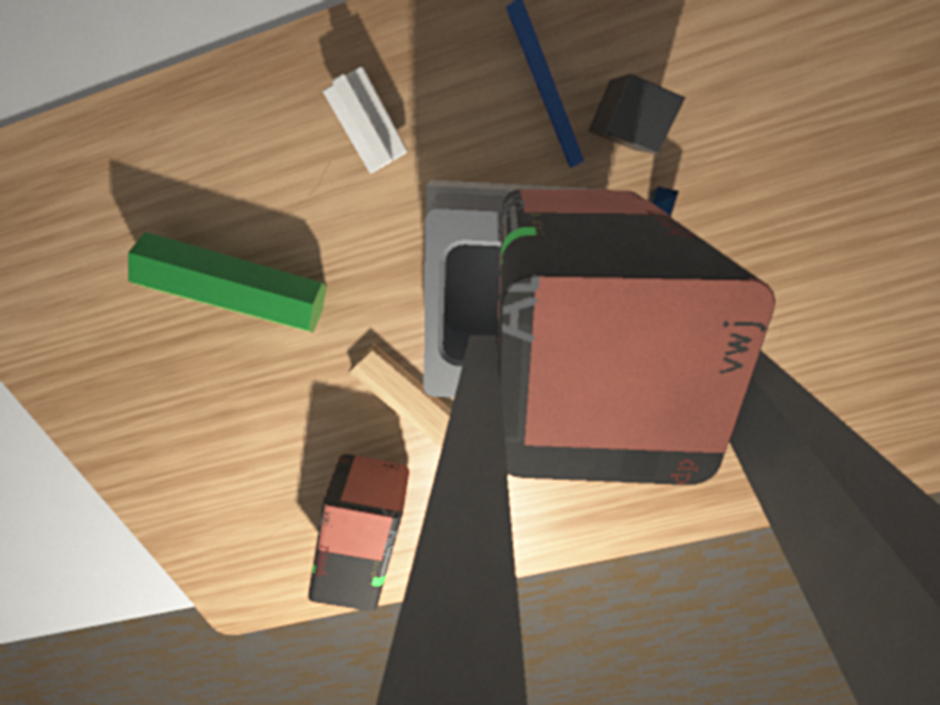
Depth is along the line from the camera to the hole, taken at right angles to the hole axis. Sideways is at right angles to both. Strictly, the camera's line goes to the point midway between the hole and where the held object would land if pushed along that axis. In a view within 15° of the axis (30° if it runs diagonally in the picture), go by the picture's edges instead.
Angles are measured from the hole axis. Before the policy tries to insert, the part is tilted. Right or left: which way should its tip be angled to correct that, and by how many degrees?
Left, 5 degrees
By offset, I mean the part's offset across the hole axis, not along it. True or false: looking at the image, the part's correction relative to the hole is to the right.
False
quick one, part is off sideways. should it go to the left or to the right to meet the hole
to the left
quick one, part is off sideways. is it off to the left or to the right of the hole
to the right
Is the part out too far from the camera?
No
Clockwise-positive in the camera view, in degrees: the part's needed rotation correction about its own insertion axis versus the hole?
3°
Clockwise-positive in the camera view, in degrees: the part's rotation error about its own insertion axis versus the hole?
-3°
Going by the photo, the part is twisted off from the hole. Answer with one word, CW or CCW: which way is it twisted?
CCW
